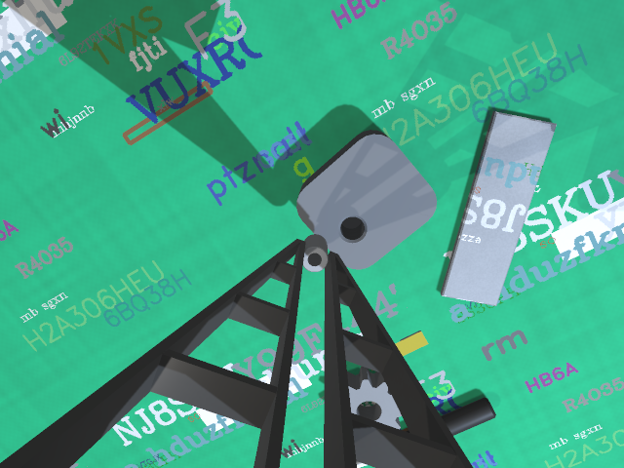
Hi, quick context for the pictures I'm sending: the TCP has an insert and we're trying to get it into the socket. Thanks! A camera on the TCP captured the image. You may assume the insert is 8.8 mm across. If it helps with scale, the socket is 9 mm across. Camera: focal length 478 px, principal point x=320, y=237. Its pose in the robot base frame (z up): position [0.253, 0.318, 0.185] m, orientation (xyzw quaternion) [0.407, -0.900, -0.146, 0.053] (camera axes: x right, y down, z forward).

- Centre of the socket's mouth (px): x=352, y=229
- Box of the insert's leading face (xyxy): [302, 234, 327, 257]
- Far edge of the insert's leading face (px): x=315, y=257
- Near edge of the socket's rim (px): x=352, y=217
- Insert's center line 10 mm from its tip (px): x=314, y=254
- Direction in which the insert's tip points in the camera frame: [0.00, -0.26, 0.97]
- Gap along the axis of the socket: 8 mm
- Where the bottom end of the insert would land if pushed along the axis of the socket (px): x=315, y=239
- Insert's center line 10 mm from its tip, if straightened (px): x=314, y=255
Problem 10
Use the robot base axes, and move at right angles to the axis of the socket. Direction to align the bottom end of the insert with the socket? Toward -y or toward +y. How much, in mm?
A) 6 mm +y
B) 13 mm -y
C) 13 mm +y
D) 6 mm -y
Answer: B
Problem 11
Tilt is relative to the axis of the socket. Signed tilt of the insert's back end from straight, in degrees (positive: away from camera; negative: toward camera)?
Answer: -3°
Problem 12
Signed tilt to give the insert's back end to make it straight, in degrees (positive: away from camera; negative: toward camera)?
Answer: +3°
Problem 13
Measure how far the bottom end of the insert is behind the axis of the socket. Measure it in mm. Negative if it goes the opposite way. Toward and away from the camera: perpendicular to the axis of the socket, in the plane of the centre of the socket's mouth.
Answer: 4
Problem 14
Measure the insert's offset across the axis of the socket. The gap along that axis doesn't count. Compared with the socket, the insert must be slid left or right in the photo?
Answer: Right
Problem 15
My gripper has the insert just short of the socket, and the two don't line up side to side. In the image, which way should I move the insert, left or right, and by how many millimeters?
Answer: Right, 14 mm
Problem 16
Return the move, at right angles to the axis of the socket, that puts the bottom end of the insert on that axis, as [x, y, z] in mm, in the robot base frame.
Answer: [-6.0, -12.7, 0.0]
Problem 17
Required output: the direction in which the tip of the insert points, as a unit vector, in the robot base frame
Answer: [-0.02, 0.05, -1.00]
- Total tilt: 3°
